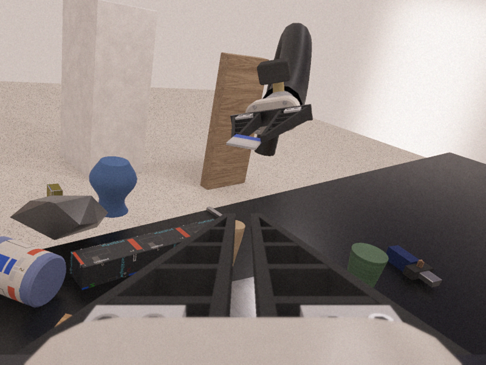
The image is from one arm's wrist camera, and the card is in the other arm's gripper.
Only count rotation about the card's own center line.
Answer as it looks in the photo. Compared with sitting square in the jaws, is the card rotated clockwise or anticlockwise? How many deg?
17° clockwise
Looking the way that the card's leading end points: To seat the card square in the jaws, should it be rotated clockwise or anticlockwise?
clockwise
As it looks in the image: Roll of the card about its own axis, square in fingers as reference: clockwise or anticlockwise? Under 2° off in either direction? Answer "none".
clockwise
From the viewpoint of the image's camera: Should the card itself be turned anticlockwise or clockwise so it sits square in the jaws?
anticlockwise
